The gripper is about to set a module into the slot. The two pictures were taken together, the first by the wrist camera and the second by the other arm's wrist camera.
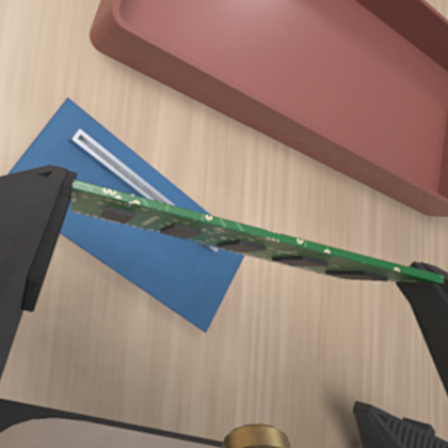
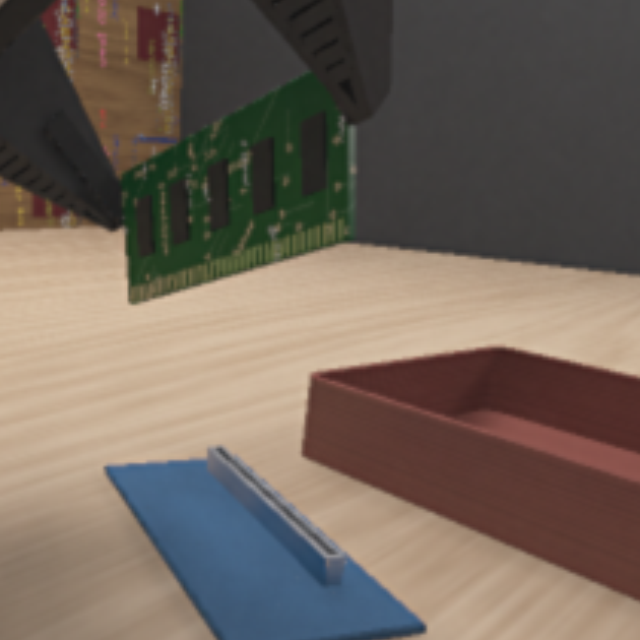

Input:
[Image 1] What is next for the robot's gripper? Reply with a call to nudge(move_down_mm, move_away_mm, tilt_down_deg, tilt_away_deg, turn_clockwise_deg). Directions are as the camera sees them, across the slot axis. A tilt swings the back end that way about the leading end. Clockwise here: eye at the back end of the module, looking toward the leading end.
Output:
nudge(-12.9, 8.0, 9, 16, 19)

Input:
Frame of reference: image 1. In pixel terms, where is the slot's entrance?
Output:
[153, 195]

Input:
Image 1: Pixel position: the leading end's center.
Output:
[210, 243]

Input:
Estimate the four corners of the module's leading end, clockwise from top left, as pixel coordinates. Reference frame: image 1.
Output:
[78, 207], [333, 271], [333, 277], [77, 213]

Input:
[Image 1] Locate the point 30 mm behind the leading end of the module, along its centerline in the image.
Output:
[266, 234]

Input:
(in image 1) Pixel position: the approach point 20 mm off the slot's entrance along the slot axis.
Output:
[179, 195]

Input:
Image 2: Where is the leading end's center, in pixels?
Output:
[223, 278]

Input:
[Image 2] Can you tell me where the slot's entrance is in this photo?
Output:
[266, 493]

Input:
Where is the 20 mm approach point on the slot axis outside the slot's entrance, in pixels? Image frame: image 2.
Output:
[274, 416]

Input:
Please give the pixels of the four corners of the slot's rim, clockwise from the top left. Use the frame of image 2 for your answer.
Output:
[214, 448], [221, 448], [336, 552], [327, 553]

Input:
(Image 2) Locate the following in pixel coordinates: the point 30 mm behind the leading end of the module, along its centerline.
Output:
[217, 128]

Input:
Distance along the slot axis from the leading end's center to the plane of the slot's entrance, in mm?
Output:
51.7 mm

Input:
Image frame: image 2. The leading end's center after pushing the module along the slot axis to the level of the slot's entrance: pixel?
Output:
[210, 496]

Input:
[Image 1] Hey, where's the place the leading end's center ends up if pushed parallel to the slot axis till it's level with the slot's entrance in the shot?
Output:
[130, 226]
